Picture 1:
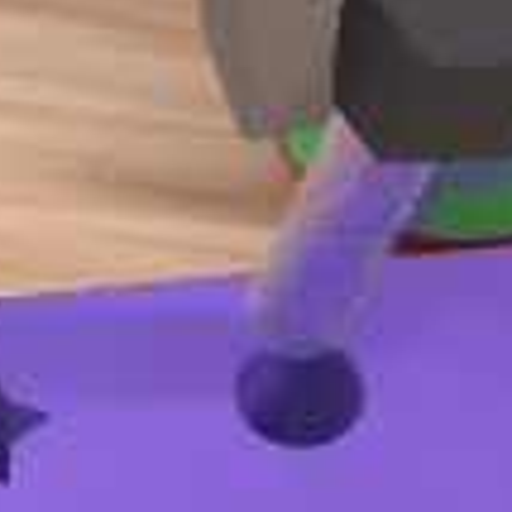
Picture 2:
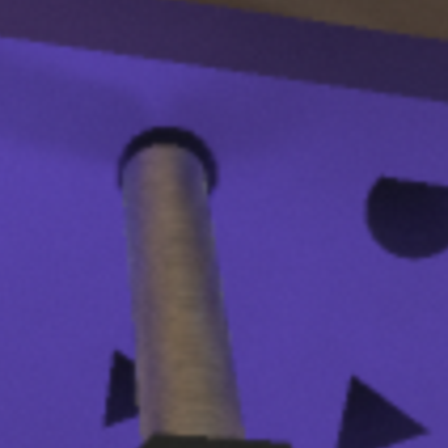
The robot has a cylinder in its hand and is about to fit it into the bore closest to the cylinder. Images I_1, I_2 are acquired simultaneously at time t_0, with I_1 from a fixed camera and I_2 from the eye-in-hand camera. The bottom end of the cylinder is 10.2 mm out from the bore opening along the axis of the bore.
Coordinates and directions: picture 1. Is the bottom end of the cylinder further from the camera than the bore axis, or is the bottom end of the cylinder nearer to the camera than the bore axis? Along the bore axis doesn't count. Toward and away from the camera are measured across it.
Further

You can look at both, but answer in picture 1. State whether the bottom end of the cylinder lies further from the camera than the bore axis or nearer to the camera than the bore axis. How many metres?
Further, 0.003 m

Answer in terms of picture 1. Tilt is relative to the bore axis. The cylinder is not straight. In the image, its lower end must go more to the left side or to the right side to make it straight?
right

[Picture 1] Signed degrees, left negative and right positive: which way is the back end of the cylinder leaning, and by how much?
+9°

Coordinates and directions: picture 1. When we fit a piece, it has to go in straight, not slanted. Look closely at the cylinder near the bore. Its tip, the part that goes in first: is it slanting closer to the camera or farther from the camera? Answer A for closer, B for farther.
B
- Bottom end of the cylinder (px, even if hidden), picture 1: [295, 313]
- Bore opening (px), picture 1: [299, 391]
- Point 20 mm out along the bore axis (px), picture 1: [310, 282]
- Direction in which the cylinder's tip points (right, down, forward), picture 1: [-0.15, 0.27, 0.95]
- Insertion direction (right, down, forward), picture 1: [-0.01, 0.45, 0.89]
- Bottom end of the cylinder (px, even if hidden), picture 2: [163, 178]
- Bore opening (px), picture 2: [166, 174]
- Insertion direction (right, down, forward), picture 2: [0.00, -0.39, 0.92]
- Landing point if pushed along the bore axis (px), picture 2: [165, 153]
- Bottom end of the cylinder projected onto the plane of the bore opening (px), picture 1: [290, 368]

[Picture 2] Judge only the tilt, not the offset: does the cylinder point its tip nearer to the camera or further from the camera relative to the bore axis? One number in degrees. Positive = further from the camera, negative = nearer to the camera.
-12

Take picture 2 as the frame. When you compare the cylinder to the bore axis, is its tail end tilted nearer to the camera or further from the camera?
Further
